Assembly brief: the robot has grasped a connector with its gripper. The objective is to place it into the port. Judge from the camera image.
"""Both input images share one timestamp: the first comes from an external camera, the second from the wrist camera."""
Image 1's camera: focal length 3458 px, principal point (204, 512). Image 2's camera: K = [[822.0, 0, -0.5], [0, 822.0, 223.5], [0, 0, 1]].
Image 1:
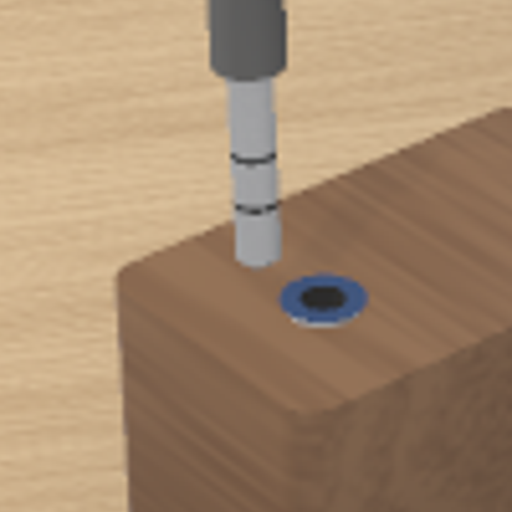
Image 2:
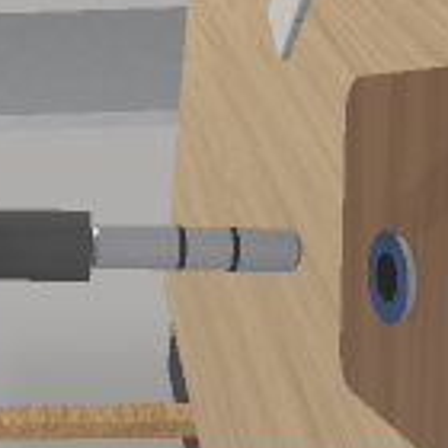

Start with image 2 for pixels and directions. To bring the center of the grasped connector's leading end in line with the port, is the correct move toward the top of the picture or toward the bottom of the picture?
down
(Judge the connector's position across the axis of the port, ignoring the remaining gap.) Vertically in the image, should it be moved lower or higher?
Lower
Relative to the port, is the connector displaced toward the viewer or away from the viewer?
Away from the viewer
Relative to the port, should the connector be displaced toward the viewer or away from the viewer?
Toward the viewer
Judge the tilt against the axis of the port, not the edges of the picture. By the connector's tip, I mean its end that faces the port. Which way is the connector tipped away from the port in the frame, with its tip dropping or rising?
dropping
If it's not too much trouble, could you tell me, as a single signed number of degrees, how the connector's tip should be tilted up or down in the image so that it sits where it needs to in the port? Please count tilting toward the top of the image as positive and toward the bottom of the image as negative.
+2.5°
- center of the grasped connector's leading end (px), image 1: (259, 260)
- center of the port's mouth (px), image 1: (323, 298)
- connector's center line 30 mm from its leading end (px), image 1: (249, 64)
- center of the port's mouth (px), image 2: (386, 277)
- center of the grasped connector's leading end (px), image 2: (296, 250)
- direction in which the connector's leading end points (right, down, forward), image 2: [1.00, 0.02, -0.02]
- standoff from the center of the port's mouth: 8.9 mm
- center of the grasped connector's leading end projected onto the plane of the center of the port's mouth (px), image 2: (359, 249)
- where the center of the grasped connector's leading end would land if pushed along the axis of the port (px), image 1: (260, 314)
